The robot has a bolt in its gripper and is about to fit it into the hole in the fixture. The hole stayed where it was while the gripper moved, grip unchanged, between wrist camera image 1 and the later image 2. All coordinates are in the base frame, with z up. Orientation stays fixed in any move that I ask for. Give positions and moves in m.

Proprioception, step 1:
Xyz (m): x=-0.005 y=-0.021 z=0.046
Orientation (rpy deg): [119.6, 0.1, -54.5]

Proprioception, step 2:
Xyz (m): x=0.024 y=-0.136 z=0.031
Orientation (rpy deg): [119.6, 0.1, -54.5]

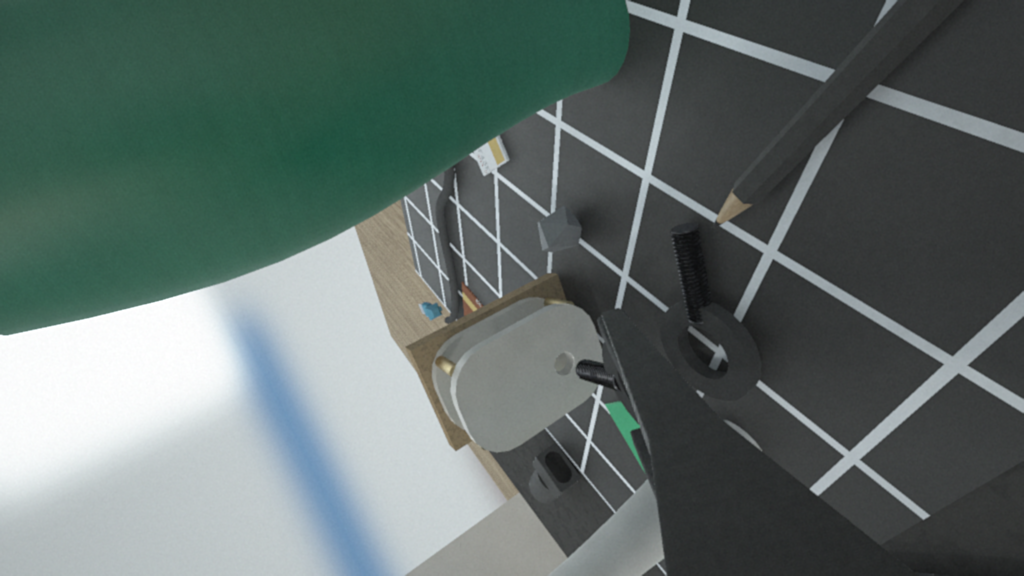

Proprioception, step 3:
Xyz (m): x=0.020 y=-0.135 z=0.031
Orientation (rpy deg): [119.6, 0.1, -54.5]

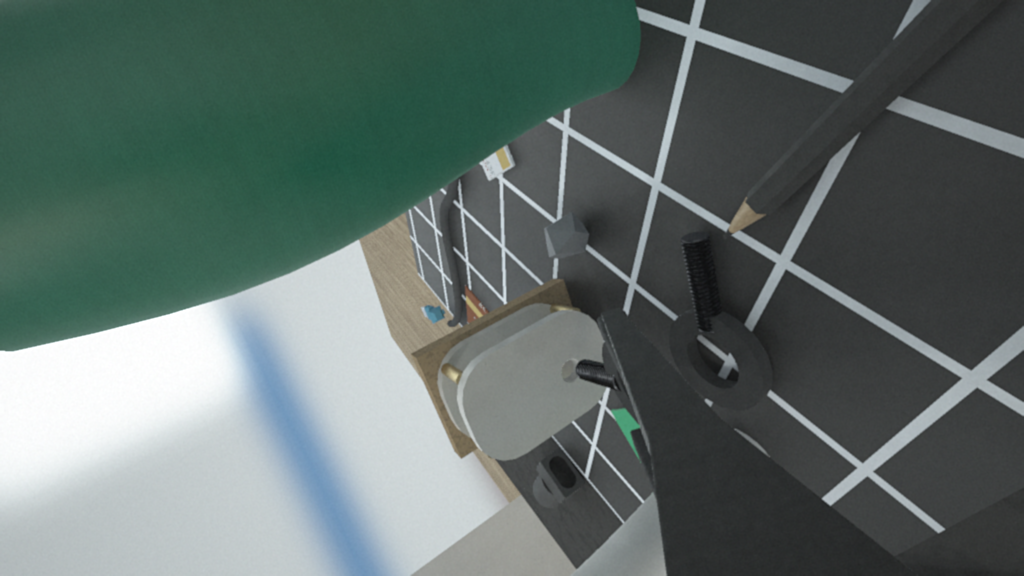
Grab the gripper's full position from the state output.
x=0.020 y=-0.135 z=0.031
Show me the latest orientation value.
[119.6, 0.1, -54.5]
